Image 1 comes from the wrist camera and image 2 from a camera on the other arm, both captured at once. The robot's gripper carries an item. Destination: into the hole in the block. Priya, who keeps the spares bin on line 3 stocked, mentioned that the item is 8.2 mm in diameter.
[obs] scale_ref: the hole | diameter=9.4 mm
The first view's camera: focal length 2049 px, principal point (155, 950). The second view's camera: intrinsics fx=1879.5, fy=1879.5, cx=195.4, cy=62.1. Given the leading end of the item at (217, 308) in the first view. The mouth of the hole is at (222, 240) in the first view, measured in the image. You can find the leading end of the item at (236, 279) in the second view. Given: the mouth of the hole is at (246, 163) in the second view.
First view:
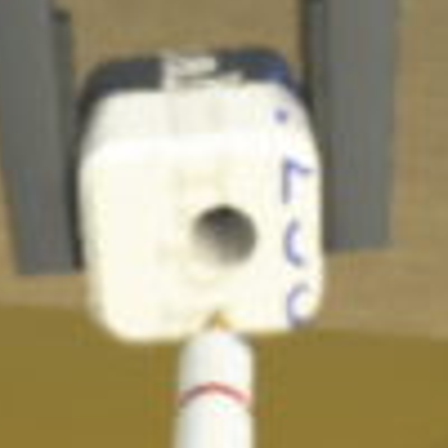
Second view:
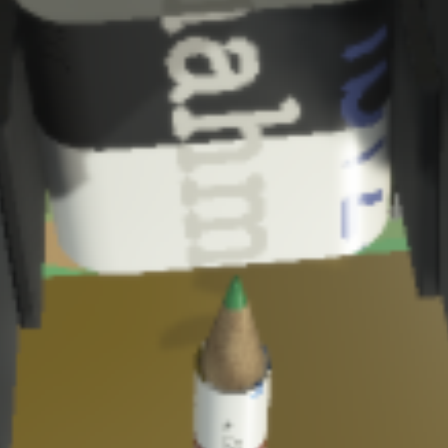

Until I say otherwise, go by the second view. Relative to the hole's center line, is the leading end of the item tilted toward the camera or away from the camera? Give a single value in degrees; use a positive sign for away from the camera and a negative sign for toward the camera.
0
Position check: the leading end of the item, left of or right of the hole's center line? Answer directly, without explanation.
left
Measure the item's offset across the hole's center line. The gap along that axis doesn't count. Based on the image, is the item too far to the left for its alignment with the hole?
Yes
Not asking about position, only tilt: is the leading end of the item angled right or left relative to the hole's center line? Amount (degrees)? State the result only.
right, 4°
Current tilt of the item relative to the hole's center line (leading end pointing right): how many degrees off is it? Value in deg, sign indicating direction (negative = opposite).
4
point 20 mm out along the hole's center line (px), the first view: (231, 305)
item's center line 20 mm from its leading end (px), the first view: (214, 383)
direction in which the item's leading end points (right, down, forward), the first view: [0.04, -0.67, 0.75]
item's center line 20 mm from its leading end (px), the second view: (231, 387)
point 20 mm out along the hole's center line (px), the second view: (253, 289)
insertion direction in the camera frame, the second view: [-0.06, -0.67, -0.74]
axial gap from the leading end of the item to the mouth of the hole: 19 mm
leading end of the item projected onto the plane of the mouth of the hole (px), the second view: (227, 160)
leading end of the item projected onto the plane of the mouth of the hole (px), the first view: (209, 246)
